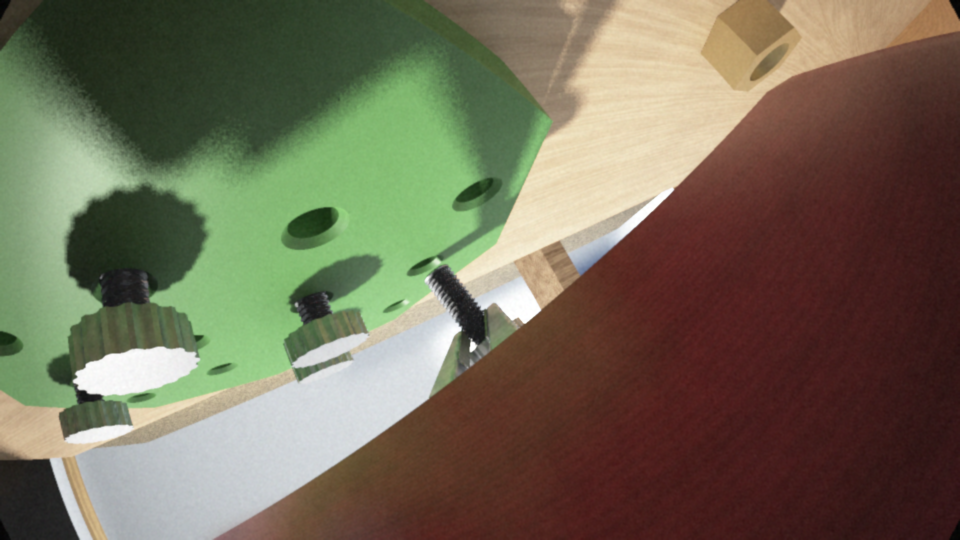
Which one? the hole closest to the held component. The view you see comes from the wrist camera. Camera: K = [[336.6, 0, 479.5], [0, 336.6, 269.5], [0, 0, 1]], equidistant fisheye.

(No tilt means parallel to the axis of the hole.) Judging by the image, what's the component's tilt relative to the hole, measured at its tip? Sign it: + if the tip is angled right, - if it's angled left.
-10°
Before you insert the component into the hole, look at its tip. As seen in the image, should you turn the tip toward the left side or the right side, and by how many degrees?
The right side, 10 degrees
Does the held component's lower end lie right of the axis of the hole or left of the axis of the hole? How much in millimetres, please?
Right, 2.1 mm
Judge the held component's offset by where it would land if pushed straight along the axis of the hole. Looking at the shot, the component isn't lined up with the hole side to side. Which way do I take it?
Left
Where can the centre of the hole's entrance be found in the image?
(425, 265)
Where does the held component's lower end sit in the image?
(436, 273)
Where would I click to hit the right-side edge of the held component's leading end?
(447, 264)
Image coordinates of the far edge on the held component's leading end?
(438, 277)
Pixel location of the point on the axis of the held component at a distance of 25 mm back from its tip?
(483, 333)
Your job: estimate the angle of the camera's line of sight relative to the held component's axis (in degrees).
72°
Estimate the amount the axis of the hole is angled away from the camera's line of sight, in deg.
73°
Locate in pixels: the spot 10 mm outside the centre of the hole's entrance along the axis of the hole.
(438, 292)
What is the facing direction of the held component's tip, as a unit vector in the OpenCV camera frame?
[-0.61, -0.75, 0.24]
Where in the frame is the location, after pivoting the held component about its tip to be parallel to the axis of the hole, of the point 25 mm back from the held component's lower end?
(471, 341)
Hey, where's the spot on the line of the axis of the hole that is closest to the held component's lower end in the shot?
(430, 275)
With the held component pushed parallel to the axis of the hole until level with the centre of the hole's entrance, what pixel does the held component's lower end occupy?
(431, 263)
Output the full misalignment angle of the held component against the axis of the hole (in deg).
11°
